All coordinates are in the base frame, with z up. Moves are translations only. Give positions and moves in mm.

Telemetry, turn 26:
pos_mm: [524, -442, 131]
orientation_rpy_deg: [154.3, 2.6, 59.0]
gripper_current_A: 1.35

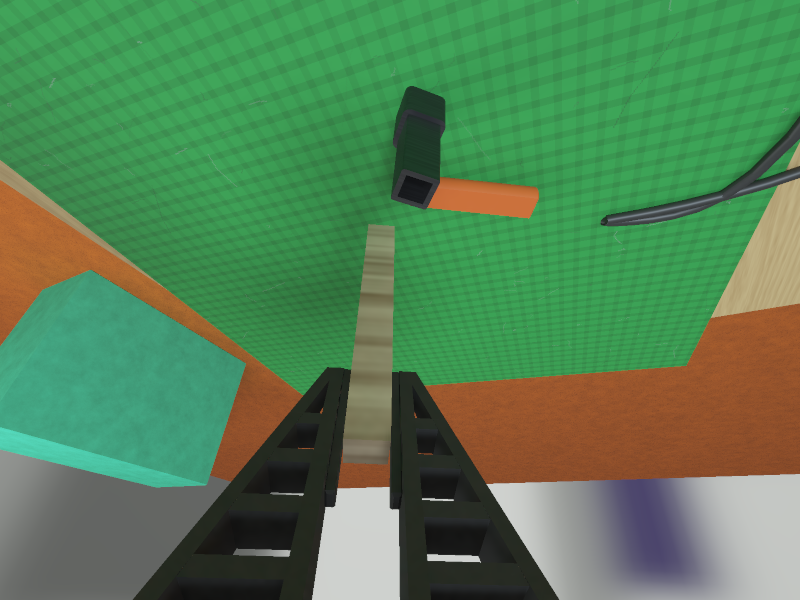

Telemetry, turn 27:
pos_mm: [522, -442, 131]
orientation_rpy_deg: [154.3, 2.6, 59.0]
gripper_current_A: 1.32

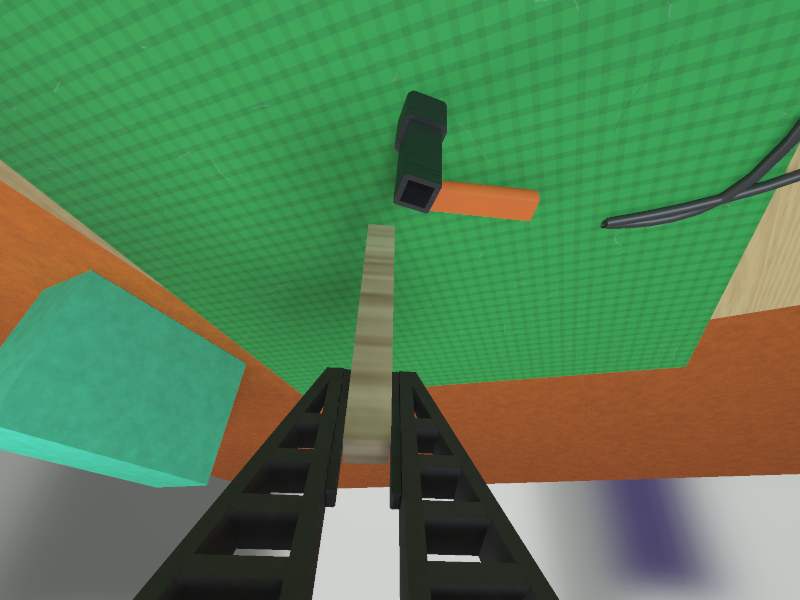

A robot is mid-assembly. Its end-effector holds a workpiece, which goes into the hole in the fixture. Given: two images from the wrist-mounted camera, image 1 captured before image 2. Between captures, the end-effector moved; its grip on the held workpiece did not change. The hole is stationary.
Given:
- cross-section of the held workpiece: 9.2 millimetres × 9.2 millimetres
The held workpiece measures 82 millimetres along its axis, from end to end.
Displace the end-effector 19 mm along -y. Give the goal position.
[522, -461, 131]

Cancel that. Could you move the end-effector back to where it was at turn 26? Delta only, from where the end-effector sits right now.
[2, 0, 0]
